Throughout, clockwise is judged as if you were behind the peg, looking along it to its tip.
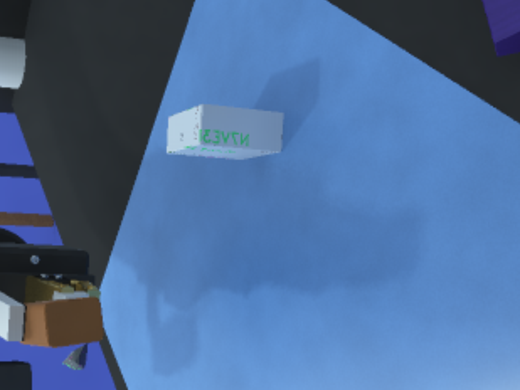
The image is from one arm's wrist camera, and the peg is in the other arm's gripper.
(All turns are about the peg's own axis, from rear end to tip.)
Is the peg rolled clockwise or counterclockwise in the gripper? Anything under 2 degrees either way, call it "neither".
Clockwise
